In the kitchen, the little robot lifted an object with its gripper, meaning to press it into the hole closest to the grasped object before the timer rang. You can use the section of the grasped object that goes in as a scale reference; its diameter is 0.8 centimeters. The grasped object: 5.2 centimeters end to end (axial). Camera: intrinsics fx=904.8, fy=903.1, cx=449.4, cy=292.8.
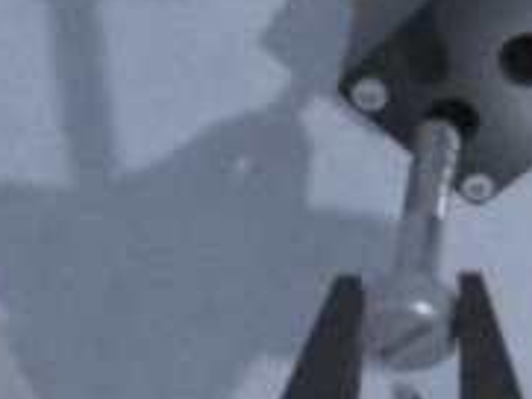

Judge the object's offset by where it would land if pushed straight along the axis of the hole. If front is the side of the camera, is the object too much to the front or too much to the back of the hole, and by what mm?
Too much to the front, 4.7 mm.

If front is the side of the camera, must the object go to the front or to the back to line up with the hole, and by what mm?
To the back, 4.7 mm.

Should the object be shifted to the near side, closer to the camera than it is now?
No

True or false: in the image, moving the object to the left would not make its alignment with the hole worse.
False

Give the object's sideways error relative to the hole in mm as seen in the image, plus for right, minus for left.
-2.6 mm

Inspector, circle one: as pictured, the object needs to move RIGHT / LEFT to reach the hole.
Right

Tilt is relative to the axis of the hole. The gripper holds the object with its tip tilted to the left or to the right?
The tip is tilted to the right.
